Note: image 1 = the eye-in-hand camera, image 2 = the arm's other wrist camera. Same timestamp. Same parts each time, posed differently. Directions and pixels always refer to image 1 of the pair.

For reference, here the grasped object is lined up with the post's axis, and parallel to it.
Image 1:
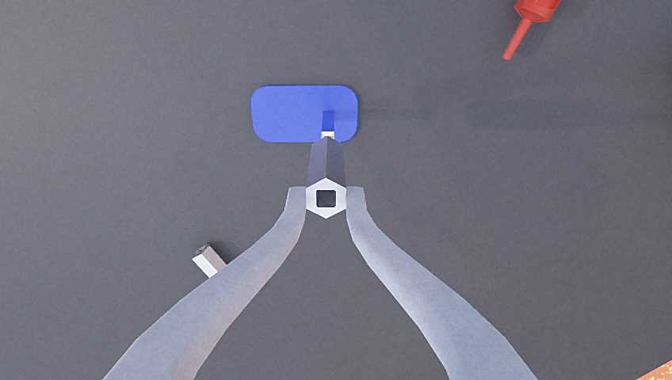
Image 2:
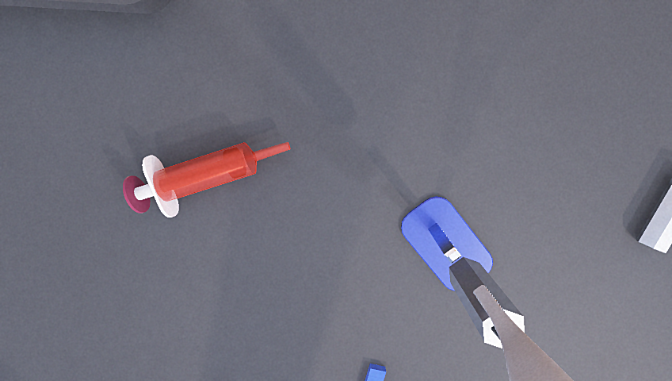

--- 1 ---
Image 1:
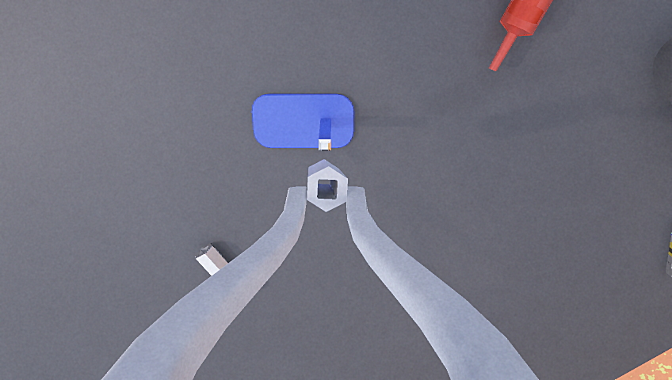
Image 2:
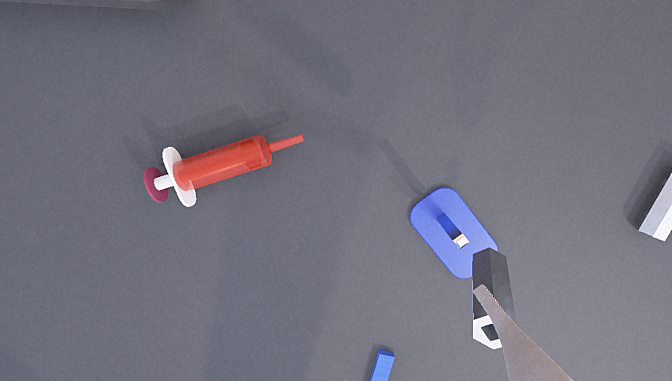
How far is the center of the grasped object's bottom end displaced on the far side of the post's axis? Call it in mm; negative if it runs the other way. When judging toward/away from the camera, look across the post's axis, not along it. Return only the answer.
+3.8

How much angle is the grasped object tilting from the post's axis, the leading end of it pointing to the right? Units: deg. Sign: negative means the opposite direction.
-2.1

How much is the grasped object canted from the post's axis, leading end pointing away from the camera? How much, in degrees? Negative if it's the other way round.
+19.2

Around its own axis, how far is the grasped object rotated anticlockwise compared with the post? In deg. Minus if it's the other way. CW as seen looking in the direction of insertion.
-3.9
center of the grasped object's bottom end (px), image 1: (323, 176)
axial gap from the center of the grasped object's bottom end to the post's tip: 29.0 mm

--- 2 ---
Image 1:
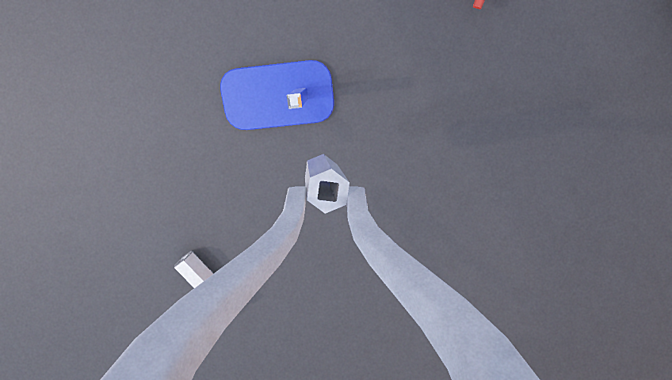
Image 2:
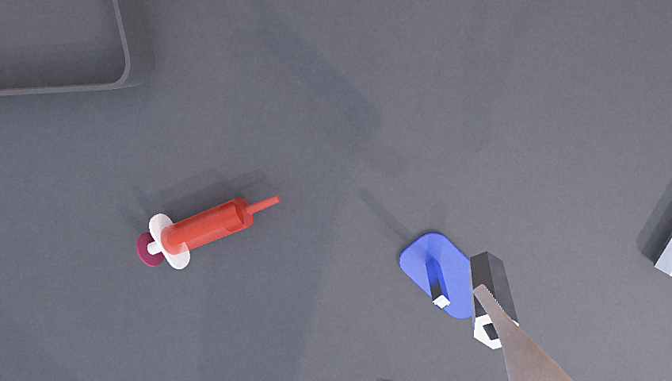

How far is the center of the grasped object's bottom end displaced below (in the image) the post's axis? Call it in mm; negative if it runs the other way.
+29.6

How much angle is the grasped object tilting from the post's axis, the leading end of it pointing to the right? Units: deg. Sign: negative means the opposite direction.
-5.7

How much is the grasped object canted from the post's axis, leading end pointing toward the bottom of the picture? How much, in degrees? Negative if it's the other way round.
+6.6

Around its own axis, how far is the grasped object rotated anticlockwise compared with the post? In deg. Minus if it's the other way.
-14.5
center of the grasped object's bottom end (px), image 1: (321, 171)
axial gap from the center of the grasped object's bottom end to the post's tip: 10.3 mm

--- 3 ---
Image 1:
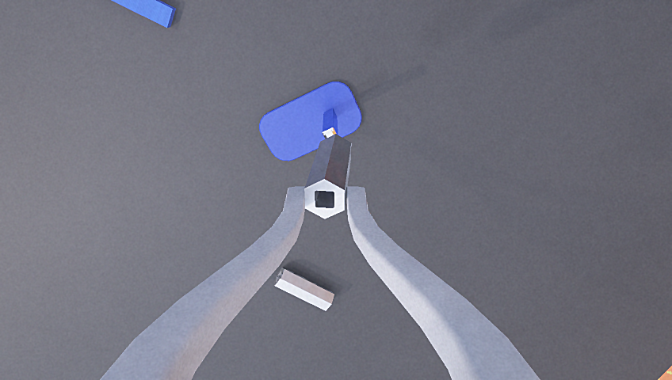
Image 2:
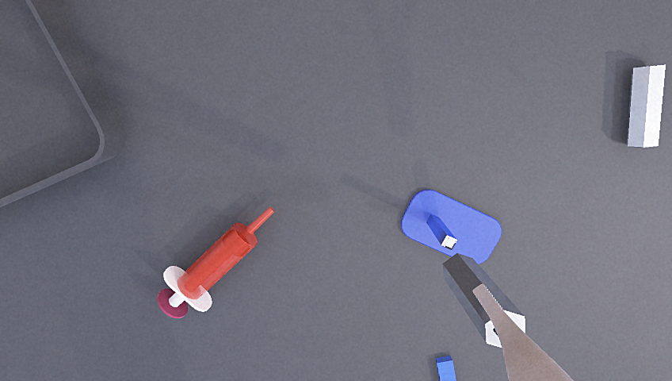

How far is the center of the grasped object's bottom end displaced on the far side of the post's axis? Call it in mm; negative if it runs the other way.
-3.3

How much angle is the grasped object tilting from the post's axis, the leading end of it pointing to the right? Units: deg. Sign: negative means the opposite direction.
+5.5

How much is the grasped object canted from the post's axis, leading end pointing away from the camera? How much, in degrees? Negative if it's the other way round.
-1.8

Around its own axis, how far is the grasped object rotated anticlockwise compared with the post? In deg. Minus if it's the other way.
-25.8
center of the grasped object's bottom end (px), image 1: (335, 150)
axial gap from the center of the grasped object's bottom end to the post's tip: 28.8 mm

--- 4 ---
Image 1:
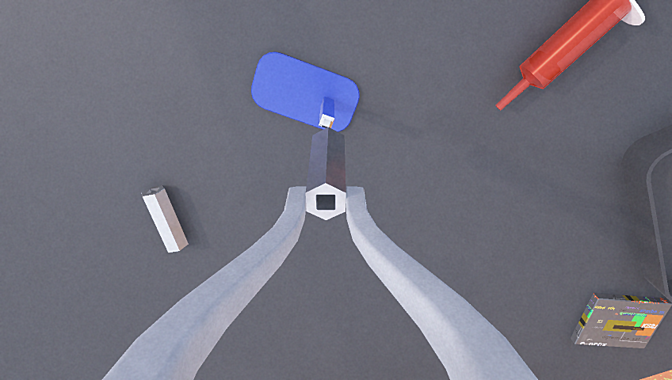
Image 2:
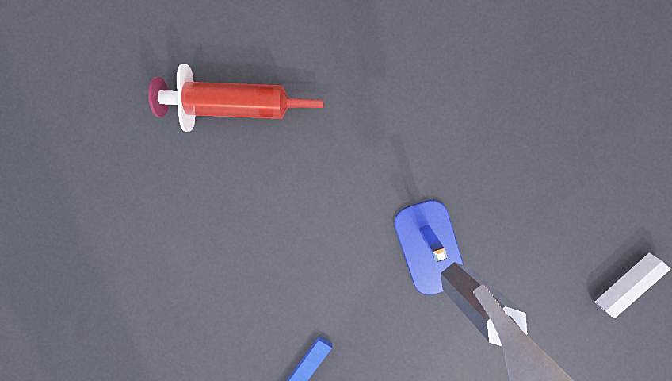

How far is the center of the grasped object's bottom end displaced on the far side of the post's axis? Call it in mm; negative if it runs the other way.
+0.7

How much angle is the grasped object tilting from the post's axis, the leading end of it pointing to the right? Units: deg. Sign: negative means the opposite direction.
+0.5

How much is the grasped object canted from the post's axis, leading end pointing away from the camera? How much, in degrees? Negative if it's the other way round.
-7.7

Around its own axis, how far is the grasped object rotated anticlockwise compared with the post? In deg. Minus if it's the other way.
+20.0
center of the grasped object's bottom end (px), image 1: (328, 143)
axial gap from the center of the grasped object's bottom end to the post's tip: 27.1 mm
